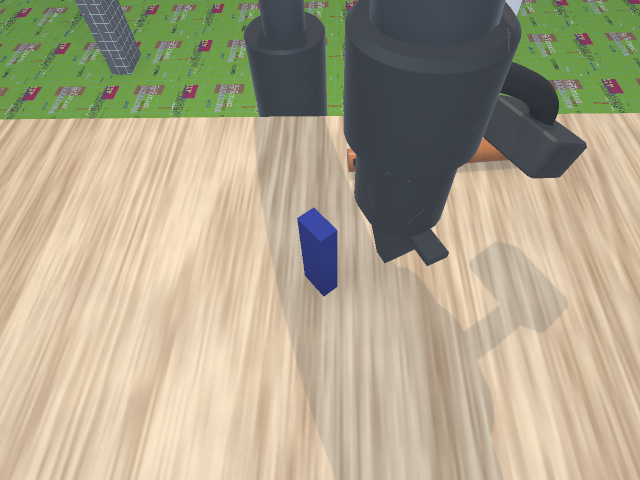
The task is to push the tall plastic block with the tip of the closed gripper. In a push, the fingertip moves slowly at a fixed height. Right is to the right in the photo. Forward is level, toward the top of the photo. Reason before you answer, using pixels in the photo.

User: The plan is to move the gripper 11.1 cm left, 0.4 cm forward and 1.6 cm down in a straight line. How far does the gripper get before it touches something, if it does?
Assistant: Path of the gripper's tip: [386, 255] to [237, 265]
Height above the table: 0.7 cm to -0.9 cm
After 2.2 cm, the body of the gripper hits the tall plastic block at [336, 229].
Answer: About 2.2 cm
